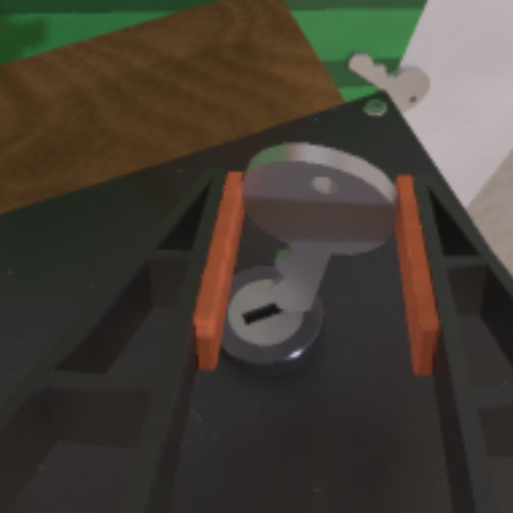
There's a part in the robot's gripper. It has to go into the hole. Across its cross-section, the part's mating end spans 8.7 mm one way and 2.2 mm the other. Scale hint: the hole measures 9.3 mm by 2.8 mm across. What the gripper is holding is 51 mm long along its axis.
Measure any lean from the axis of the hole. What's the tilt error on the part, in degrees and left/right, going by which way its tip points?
10° left

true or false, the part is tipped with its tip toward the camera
false

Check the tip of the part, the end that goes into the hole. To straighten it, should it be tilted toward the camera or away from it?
Toward the camera

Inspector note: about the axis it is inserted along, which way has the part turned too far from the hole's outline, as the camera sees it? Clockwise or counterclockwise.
clockwise

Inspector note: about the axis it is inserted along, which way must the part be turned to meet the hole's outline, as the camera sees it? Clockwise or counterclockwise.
counterclockwise

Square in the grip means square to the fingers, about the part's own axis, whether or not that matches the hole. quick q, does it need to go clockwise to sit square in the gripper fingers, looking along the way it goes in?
no

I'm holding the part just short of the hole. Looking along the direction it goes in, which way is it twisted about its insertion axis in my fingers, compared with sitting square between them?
Clockwise

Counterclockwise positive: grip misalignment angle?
-11°

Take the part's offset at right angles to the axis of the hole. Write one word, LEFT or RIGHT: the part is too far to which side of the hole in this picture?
RIGHT

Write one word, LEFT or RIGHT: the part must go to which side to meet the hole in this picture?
LEFT

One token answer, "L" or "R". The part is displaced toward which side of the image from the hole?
R
